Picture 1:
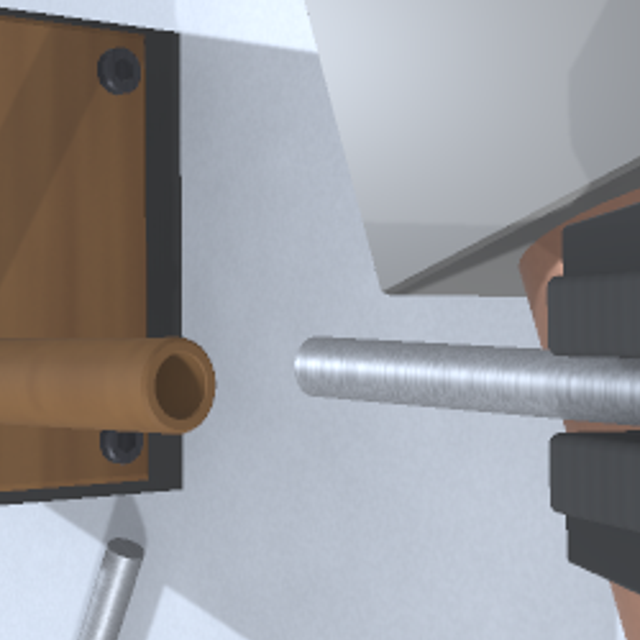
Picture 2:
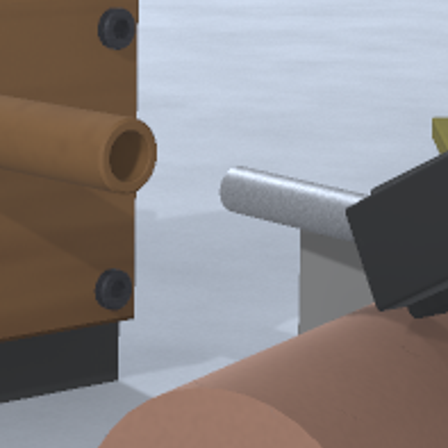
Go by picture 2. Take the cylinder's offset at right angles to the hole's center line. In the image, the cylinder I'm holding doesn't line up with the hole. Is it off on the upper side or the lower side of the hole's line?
lower

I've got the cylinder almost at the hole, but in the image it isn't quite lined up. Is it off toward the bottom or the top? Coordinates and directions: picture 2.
bottom

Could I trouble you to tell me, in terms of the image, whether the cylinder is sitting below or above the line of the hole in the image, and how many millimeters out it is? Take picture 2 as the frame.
Below, 1.4 mm

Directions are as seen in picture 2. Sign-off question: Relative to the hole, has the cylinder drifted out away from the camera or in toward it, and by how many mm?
Out away from the camera, 2.3 mm

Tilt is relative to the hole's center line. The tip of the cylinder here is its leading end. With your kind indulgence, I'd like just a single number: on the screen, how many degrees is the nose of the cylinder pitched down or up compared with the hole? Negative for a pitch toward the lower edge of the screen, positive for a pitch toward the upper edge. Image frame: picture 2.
+2°

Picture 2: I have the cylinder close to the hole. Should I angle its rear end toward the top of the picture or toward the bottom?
Top

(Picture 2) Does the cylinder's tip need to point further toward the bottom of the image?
Yes

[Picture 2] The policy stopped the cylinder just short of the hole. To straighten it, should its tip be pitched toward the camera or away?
Its tip should be pitched toward the camera.

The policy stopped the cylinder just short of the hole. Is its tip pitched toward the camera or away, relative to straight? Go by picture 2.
Its tip is pitched away from the camera.

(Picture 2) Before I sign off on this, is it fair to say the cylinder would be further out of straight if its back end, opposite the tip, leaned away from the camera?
No
